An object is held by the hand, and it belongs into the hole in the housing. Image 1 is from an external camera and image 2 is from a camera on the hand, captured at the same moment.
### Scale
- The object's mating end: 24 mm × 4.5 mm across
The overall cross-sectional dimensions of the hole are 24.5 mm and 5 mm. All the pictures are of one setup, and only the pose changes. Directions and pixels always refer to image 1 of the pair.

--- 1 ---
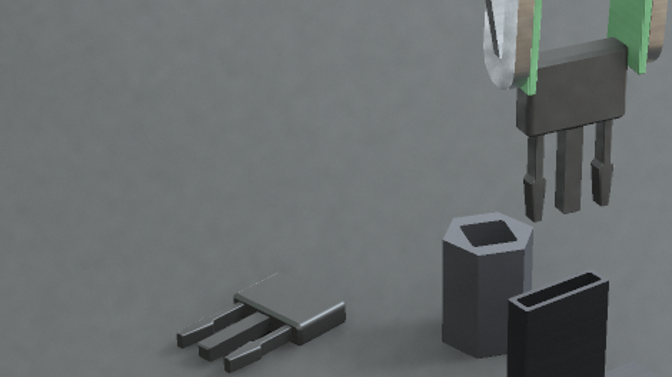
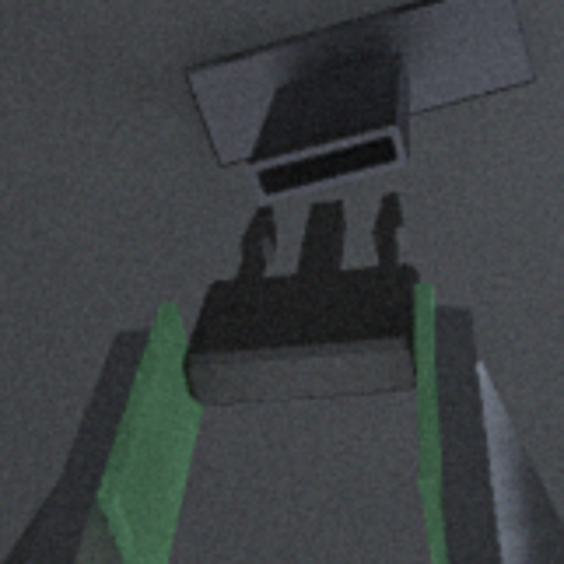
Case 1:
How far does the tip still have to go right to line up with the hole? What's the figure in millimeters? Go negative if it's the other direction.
-1.3

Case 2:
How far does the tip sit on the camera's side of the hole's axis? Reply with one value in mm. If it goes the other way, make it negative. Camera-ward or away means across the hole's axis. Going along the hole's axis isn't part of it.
-2.4

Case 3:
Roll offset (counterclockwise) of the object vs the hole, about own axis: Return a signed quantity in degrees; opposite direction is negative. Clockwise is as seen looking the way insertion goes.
-10

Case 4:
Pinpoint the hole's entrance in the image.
(559, 289)

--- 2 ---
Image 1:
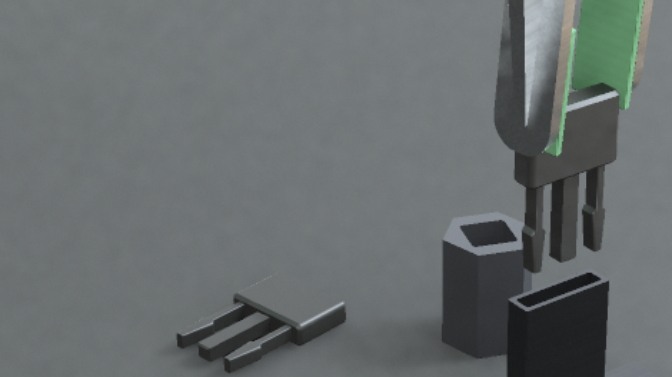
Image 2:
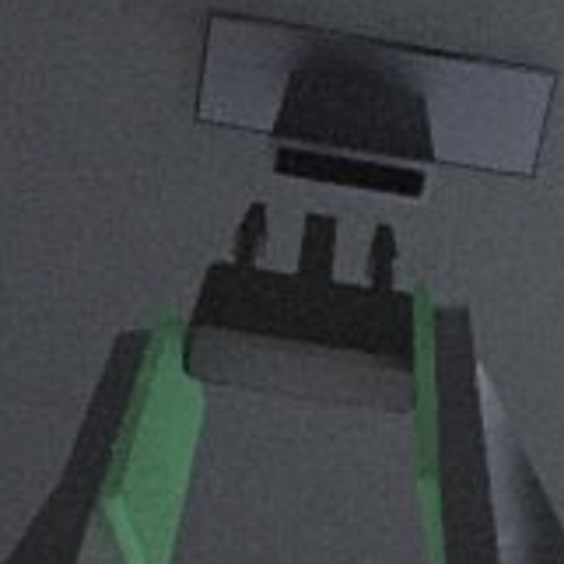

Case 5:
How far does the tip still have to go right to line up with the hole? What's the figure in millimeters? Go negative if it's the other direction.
-0.5

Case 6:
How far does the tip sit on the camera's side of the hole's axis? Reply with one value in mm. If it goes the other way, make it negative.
+5.9

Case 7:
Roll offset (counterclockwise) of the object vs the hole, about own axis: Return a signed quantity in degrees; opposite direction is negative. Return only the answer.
0

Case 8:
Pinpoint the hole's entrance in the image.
(559, 289)

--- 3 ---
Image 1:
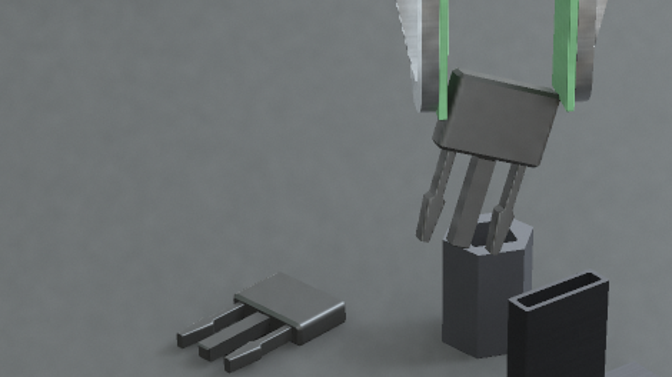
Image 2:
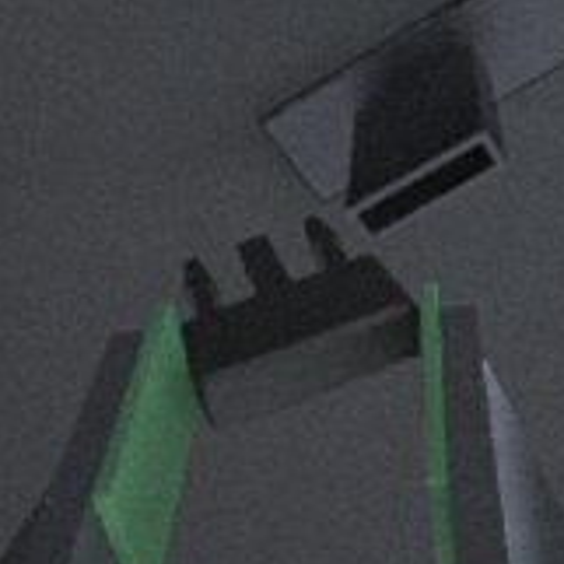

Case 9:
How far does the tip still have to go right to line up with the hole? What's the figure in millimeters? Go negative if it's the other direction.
+25.8

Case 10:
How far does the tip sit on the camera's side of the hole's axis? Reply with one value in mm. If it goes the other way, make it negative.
+5.5

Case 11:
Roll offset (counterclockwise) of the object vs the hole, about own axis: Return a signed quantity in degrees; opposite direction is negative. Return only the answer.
-19

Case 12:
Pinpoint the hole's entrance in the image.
(559, 289)
